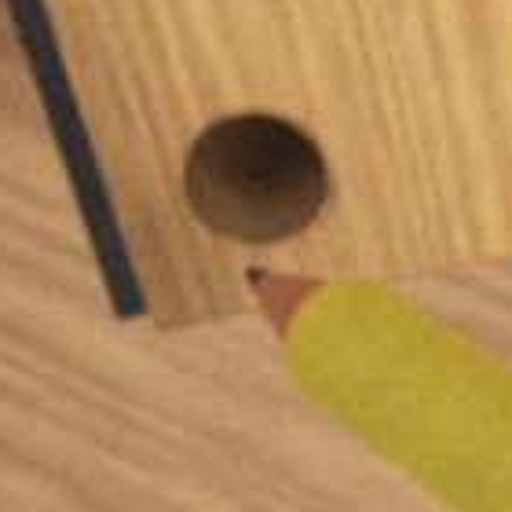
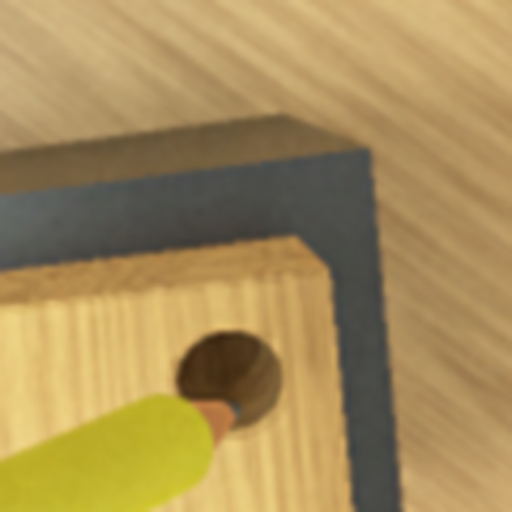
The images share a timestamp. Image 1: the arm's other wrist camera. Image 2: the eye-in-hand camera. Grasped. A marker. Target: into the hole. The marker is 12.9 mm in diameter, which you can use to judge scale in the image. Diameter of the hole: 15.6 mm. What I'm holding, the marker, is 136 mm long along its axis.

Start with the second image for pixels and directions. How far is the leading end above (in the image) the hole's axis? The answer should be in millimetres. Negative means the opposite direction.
1.0

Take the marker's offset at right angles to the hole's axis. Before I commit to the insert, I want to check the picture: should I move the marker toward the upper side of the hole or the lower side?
Move it toward the lower side in the picture.

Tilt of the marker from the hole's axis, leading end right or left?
right

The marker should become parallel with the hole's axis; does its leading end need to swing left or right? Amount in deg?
left, 27 degrees

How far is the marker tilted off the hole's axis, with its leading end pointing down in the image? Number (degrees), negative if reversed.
-1

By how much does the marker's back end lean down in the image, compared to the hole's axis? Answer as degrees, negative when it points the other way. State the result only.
1
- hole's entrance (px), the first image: (254, 184)
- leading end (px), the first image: (250, 273)
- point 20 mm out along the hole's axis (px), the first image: (240, 252)
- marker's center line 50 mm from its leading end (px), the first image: (487, 440)
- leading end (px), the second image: (237, 408)
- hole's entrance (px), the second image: (230, 382)
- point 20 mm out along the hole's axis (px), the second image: (242, 410)
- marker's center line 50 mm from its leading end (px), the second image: (62, 494)
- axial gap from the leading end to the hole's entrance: 23.2 mm
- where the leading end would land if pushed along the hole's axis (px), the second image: (222, 375)
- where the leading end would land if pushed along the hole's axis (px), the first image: (266, 192)

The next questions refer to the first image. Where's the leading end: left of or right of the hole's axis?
right

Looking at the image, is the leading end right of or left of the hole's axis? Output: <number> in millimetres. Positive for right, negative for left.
1.3
